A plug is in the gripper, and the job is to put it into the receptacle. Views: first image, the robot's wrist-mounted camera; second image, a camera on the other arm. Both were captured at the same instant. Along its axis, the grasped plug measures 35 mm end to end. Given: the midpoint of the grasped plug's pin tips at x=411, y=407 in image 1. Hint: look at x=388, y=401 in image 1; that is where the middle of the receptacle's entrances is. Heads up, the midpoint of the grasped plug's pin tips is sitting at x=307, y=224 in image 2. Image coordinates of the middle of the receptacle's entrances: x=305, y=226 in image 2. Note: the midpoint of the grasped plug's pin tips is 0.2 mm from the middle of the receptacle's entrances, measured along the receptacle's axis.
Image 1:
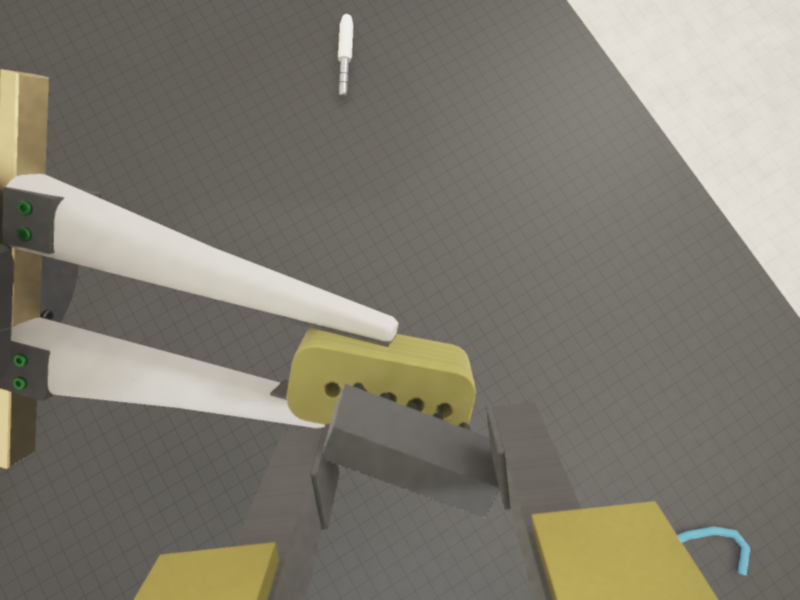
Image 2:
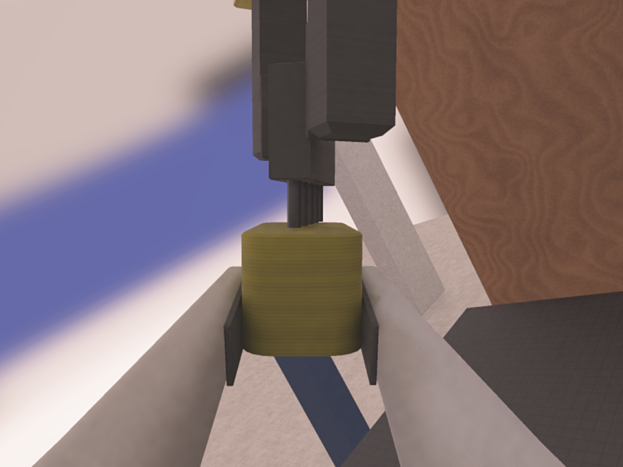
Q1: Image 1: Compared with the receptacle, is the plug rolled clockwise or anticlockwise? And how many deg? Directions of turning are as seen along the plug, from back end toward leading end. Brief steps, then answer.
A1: Across its leading end, its midline runs from x=353, y=385 to x=468, y=429
Matched to the receptacle, that would run from x=350, y=396 to x=472, y=418
So it's rolled about 11° clockwise
So: 11 degrees clockwise

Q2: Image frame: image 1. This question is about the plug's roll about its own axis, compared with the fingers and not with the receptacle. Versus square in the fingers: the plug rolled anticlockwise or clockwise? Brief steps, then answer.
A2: Across its leading end, its midline runs from x=353, y=385 to x=468, y=429
Square in the fingers, that would run from x=350, y=414 to x=473, y=400
So it's rolled about 30° clockwise
So: clockwise

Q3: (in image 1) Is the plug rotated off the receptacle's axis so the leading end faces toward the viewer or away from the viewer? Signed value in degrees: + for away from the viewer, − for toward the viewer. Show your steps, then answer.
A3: If it were straight, the plug would be seen about 25° from end-on
It's seen about 25° from end-on
Its back end leans 25 - 25 = 0°
So: 0

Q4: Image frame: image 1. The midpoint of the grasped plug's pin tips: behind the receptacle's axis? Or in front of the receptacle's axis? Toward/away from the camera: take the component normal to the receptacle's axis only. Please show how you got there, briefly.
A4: Image 1: leading end at x=411, y=407, receptacle at x=388, y=401
Image 2: leading end at x=307, y=224, receptacle at x=305, y=226
Let g be the gap along the axis, d the offset away from image 1's camera, and s the offset to the right in image 1
s ≈ 6.5 mm
In image 1 it looks 1.2 mm out along the axis: 0.42 g + 0.91 d - 0.04 s = 1.2
In image 2 it looks 0.5 mm out along the axis: 1.0 g + 0.01 d + 0.05 s = 0.5
Solving: g = 0.2 mm, d = 1.5 mm
So: behind
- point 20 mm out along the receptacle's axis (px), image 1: x=385, y=435
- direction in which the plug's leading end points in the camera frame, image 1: [0.02, -0.27, 0.96]
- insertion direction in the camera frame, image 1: [0.02, -0.27, 0.96]
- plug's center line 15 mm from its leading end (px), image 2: x=307, y=165
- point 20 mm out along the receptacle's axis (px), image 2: x=305, y=142
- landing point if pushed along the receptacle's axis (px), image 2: x=307, y=224
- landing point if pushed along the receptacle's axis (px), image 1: x=411, y=407
